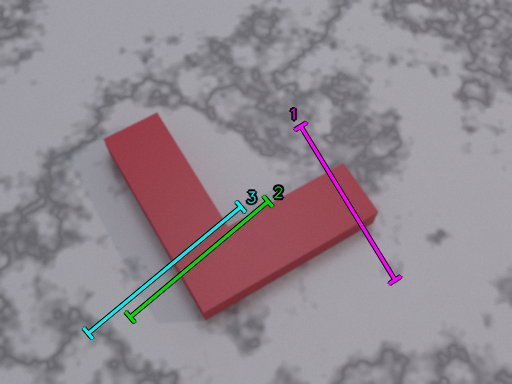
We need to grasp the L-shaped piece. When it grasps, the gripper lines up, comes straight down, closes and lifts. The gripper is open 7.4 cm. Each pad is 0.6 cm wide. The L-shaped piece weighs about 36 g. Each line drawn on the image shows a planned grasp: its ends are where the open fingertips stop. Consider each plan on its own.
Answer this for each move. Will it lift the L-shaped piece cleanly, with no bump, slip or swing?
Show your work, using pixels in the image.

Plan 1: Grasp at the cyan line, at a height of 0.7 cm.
Open fingertips: (88, 333) and (240, 206)
Way in: clear.
The fingers overlap it by 0.6 cm from their tips.
Width at the pads: 2.4 cm
Once gripped, the pads press on it about 10° from head-on.
Weight: about 36 g
Center of mass: (228, 217), 1.5 cm horizontally from the middle of where it's gripped
The pads can hold that.
Answer: Yes.

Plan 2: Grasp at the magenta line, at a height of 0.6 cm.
Open fingertips: (300, 126) and (395, 280)
Way in: clear.
The fingers overlap it by 0.7 cm from their tips.
Width at the pads: 2.4 cm
Once gripped, the pads press on it head-on.
Weight: about 36 g
Center of mass: (228, 217), 4.7 cm horizontally from the middle of where it's gripped
The pads can hold that.
Answer: Yes.
